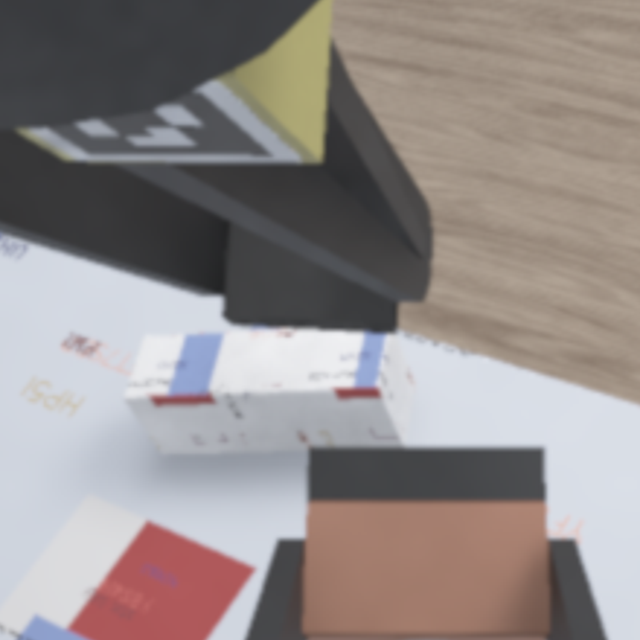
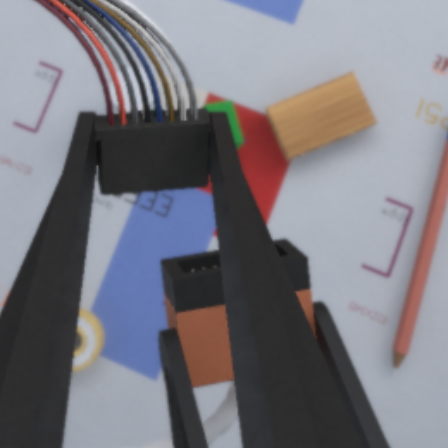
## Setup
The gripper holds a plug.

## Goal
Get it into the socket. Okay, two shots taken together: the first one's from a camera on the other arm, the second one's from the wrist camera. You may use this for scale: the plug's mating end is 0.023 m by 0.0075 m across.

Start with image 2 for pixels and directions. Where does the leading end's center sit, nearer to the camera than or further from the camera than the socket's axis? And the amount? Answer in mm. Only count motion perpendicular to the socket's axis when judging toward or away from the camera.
3.2 mm nearer

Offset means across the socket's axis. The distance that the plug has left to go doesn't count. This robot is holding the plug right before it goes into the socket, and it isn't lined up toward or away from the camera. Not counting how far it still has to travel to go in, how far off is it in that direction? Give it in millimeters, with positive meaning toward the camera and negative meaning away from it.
+3.2 mm

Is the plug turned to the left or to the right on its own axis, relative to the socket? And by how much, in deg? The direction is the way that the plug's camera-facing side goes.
1.8° left

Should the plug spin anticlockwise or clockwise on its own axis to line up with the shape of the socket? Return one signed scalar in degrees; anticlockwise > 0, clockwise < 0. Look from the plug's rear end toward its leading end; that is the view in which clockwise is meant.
1.8

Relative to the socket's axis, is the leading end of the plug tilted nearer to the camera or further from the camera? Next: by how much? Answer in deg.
14.4° further

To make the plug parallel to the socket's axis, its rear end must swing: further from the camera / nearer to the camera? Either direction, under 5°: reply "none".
Further

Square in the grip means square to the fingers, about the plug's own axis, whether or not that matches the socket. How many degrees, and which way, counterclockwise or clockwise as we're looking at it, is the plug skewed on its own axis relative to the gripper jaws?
9.3 degrees counterclockwise

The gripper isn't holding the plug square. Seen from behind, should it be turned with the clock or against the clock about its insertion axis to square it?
It should be turned with the clock.
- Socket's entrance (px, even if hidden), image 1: (426, 463)
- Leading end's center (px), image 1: (310, 326)
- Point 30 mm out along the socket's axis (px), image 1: (426, 254)
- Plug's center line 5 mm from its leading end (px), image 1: (313, 290)
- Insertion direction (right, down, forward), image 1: [0.00, 0.95, -0.32]
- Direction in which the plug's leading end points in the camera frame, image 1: [-0.06, 1.00, -0.06]
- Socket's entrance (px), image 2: (232, 258)
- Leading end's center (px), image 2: (152, 183)
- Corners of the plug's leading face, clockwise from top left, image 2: (97, 179), (201, 171), (209, 187), (100, 196)
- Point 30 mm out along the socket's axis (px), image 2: (217, 123)
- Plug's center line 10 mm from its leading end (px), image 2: (152, 141)
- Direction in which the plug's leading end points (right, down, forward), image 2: [0.00, 0.94, 0.34]
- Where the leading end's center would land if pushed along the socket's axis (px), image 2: (162, 270)
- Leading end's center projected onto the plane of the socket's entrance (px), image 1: (306, 462)
